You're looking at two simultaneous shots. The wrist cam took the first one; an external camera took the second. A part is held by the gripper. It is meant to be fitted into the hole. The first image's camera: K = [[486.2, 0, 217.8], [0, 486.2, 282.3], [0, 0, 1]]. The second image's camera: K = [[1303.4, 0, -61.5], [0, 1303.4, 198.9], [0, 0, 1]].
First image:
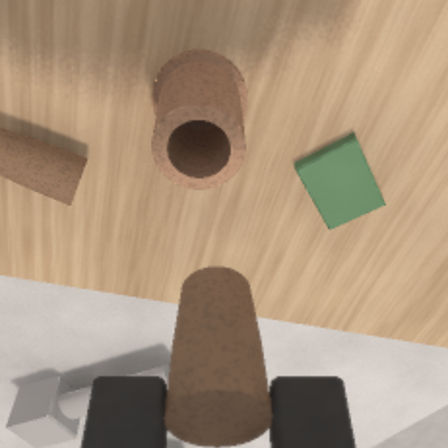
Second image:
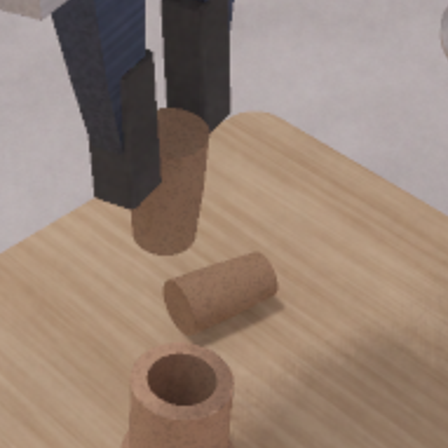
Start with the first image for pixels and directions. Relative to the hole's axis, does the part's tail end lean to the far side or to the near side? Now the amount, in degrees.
0°
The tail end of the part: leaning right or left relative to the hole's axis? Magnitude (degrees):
0°
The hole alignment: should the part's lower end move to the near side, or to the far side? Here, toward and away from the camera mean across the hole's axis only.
near side
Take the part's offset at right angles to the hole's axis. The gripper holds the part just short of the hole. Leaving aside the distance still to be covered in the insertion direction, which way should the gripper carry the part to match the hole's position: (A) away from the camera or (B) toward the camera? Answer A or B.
B
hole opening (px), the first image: (198, 150)
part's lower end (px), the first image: (216, 292)
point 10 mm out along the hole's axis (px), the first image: (198, 172)
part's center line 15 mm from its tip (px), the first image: (217, 359)
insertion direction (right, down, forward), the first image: [-0.02, -0.69, 0.72]
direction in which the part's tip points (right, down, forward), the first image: [-0.02, -0.69, 0.72]
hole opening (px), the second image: (181, 379)
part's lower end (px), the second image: (164, 234)
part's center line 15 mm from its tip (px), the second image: (166, 176)
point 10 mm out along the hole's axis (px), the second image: (183, 348)
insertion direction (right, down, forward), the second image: [0.08, 0.75, 0.65]
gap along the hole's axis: 44.1 mm
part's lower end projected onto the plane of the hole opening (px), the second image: (158, 381)
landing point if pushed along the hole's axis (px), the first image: (213, 164)
